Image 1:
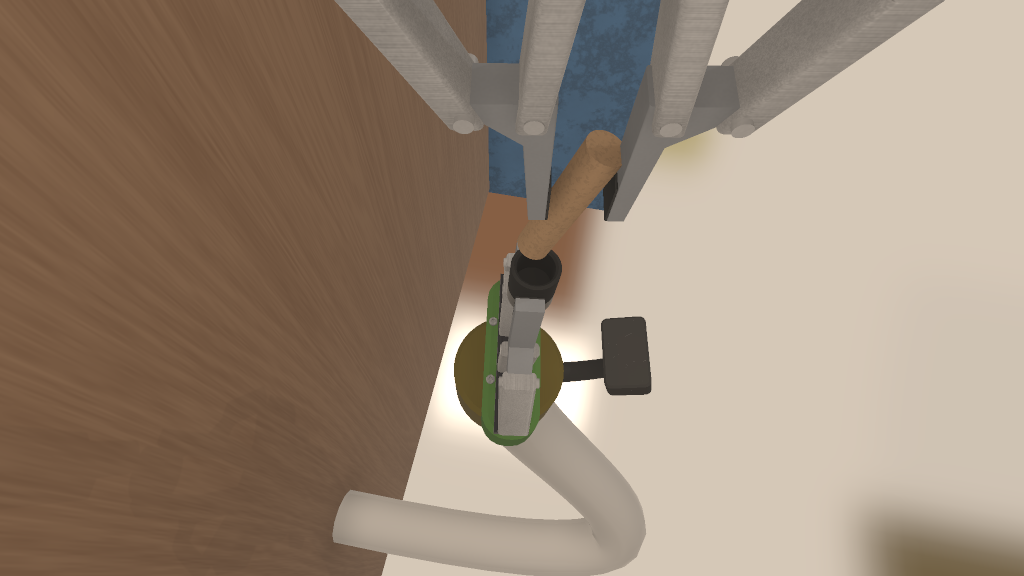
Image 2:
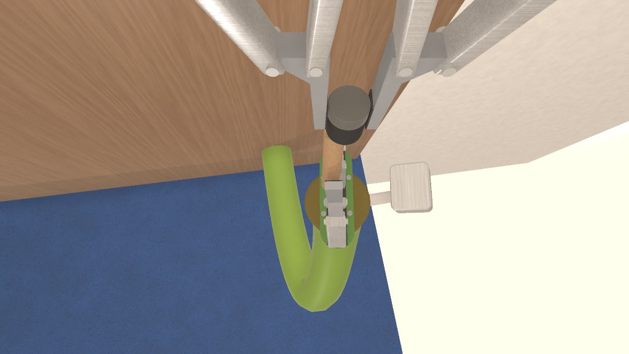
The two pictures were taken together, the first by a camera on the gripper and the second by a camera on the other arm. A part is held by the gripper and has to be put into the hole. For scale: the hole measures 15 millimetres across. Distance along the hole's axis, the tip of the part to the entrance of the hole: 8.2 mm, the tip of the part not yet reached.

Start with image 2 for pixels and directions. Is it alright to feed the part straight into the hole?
Not yet. Tilt the part's back end 3° left and 15° away from the camera, pivoting on its leading end. Shift the part 5 mm right and 1 mm towards the camera. Then push it straight in.
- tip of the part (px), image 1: x=533, y=244
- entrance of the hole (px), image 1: x=536, y=266
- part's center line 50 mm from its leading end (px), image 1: x=600, y=156
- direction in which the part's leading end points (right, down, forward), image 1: [-0.32, 0.40, 0.86]
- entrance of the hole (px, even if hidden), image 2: x=344, y=128
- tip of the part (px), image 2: x=334, y=132
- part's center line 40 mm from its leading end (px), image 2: x=331, y=173
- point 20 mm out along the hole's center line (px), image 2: x=340, y=144
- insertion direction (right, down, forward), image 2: [0.00, -0.32, -0.95]
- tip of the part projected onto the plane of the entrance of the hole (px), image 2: x=335, y=124
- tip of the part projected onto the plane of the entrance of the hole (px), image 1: x=530, y=255
